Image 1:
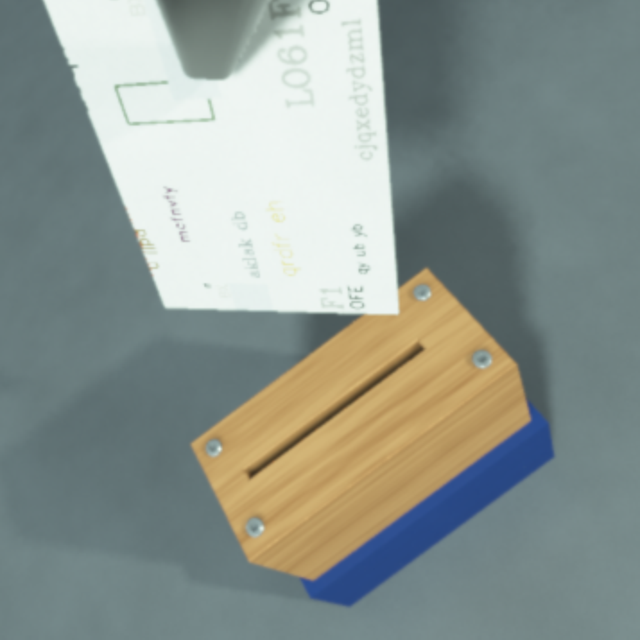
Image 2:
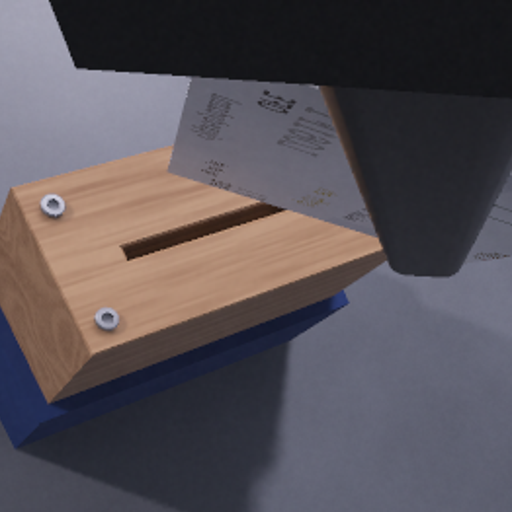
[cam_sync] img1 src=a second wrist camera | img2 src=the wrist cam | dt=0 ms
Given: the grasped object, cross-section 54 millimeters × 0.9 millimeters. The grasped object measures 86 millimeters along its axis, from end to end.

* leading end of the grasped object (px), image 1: [276, 309]
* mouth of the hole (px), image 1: [333, 409]
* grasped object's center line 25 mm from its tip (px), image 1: [257, 229]
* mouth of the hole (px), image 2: [249, 214]
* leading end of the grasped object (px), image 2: [321, 217]
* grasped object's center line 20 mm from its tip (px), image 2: [343, 206]
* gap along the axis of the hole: 35.9 mm
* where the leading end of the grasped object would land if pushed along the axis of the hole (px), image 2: [254, 275]
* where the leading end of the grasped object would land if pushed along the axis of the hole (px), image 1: [323, 361]
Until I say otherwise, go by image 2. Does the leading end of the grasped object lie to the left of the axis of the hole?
no
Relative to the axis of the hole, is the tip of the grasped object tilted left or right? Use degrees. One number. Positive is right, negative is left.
11
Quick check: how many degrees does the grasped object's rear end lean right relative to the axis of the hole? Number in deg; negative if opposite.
-11
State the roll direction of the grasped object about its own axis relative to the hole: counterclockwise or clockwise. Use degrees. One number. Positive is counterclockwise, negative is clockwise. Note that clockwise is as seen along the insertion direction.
-37
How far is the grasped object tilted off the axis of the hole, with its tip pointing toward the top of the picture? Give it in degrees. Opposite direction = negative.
16
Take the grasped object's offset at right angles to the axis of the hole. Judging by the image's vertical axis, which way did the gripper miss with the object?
Down
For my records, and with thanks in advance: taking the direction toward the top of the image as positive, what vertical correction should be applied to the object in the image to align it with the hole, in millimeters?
+13.0 mm
